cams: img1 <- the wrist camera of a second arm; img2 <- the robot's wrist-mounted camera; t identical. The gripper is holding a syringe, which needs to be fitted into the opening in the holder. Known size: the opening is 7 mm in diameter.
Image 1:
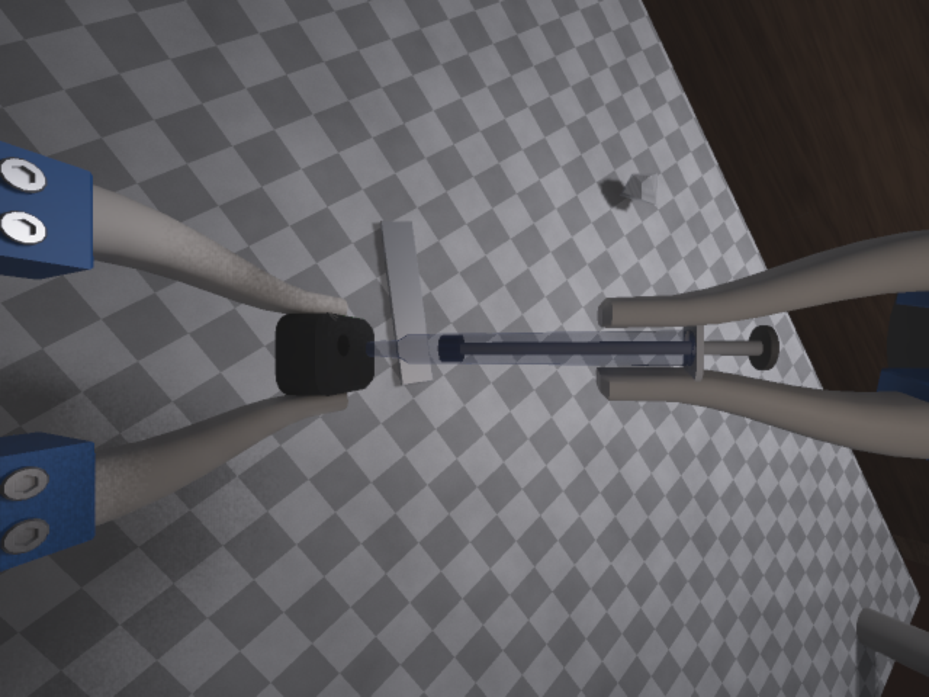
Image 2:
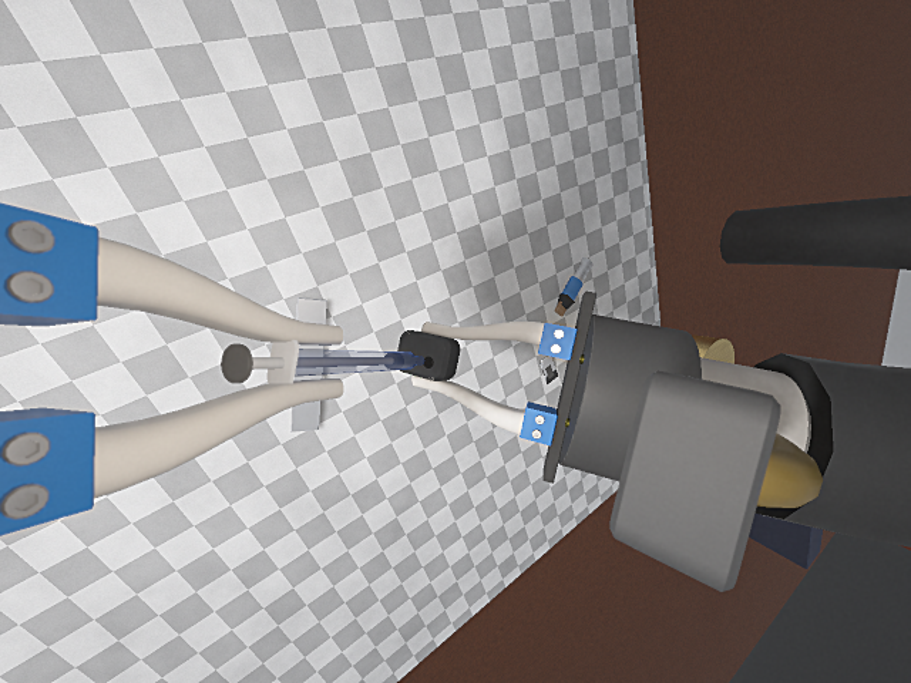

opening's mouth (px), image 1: [343, 345]
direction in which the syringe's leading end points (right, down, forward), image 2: [0.39, 0.03, 0.92]
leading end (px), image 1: [369, 348]
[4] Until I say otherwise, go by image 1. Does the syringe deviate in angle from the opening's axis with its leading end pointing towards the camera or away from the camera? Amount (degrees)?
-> away, 1°
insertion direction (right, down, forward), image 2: [0.41, 0.02, 0.91]
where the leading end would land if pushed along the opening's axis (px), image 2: [428, 360]
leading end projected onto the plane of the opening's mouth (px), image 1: [343, 349]
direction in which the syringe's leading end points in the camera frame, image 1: [-0.97, 0.00, 0.25]
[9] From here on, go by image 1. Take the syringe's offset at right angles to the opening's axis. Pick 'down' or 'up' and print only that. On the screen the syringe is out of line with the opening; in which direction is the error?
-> down
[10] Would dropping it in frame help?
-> No
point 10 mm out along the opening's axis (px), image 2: [419, 362]
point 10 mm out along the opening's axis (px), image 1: [372, 345]
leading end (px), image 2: [420, 360]
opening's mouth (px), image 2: [428, 362]
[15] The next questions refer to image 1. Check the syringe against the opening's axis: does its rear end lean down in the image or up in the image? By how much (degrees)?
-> 0°
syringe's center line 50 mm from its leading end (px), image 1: [530, 348]
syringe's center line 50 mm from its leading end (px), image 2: [363, 361]
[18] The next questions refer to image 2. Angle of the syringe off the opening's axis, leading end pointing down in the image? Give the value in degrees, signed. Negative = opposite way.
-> 0
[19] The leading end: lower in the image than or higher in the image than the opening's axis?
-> higher
